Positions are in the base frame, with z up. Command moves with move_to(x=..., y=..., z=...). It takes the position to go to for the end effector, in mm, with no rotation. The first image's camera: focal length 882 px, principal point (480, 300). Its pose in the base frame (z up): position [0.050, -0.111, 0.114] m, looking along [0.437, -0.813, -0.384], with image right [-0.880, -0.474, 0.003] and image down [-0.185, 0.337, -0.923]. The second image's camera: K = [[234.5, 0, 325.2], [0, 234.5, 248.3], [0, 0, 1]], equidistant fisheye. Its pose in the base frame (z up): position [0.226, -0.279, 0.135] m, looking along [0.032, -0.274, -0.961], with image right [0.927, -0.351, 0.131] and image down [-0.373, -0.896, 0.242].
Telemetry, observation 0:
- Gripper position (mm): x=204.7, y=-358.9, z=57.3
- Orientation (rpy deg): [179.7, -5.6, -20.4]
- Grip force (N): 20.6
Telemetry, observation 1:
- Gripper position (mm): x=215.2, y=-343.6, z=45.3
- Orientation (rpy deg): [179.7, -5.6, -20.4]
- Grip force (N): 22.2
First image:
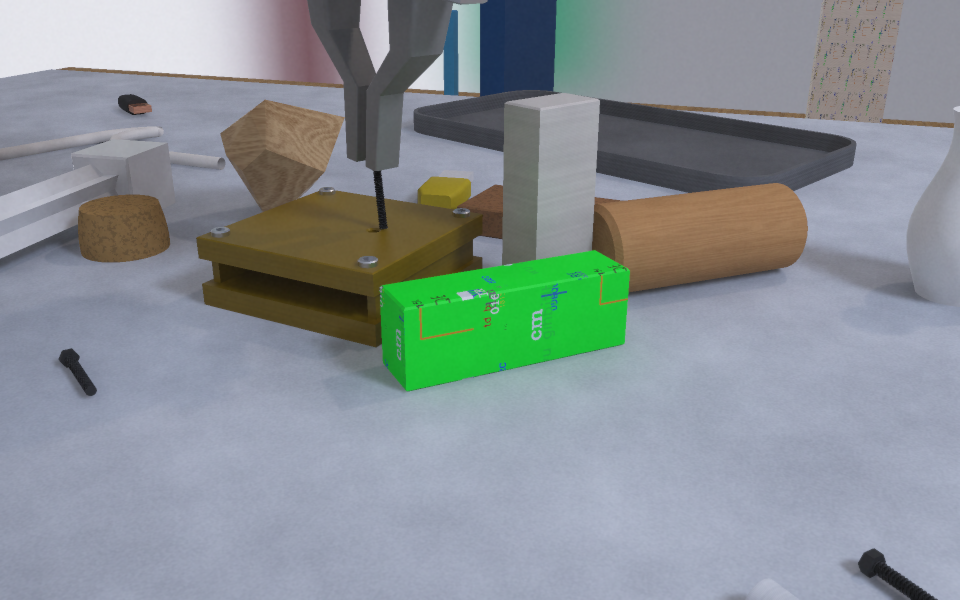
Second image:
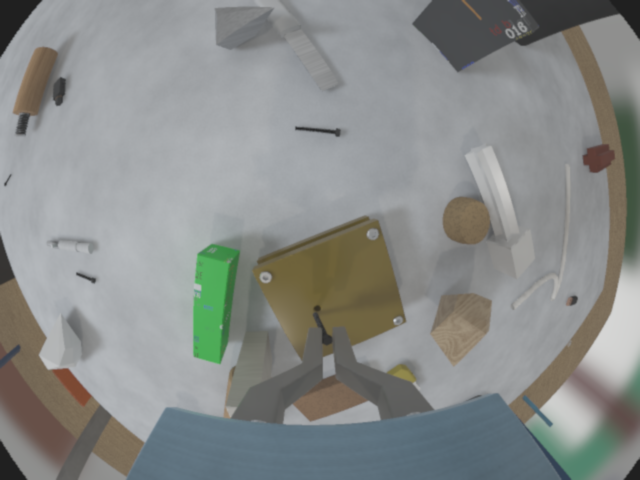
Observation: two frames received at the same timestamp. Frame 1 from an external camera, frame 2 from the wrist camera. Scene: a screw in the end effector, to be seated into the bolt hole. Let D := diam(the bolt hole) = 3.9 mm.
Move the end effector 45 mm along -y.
move_to(x=215.2, y=-388.6, z=45.3)

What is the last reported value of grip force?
22.2 N

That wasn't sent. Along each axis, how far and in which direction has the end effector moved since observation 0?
x=10.5, y=15.3, z=-12.0
